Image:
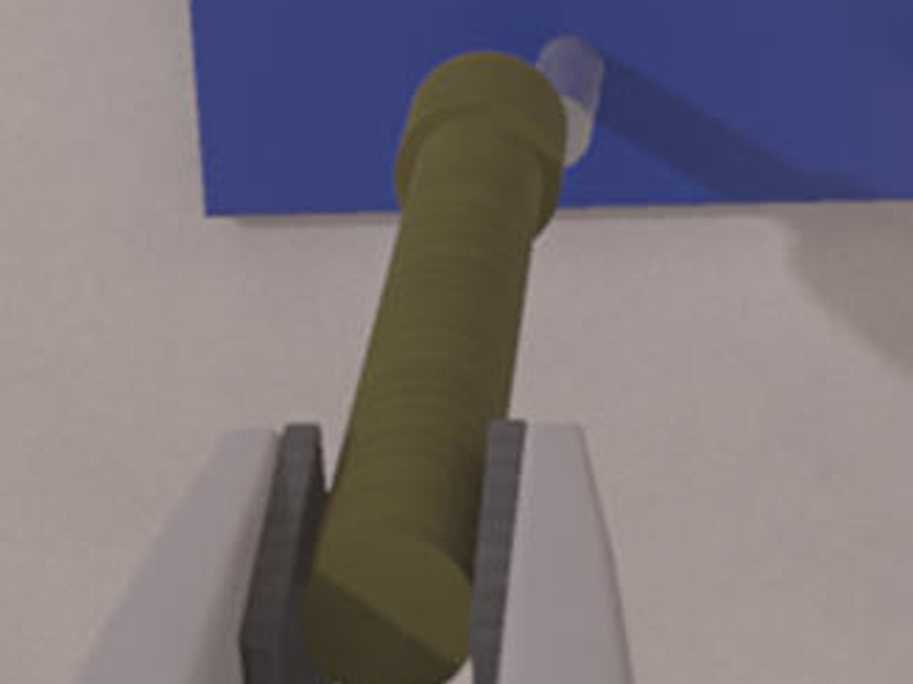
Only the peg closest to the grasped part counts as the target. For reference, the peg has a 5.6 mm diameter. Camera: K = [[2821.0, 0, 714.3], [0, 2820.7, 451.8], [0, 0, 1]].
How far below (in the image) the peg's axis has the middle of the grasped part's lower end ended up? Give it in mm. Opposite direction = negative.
-1.3

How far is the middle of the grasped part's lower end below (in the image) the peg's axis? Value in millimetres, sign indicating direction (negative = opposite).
-1.3

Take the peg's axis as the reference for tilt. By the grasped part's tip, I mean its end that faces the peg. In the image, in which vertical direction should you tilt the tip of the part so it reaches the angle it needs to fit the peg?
Down

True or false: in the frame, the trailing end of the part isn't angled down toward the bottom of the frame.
False

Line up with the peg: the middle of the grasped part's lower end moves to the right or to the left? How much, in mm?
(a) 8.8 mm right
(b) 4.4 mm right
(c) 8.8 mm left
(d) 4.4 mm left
b

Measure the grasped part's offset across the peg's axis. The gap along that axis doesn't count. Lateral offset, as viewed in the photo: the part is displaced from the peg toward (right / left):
Left

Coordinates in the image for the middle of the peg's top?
[552, 131]

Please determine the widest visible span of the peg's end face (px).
75 px

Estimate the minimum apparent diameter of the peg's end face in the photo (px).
73 px

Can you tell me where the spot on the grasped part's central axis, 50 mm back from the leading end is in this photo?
[430, 414]

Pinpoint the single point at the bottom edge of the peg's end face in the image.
[553, 168]

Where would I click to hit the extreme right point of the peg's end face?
[590, 131]

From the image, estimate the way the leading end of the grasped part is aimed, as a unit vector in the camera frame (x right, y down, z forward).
[-0.01, -0.43, 0.90]

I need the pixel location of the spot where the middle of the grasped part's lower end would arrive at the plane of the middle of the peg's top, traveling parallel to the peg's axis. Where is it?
[493, 114]

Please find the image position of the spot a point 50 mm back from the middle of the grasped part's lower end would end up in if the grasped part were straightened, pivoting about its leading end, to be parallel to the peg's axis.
[427, 274]
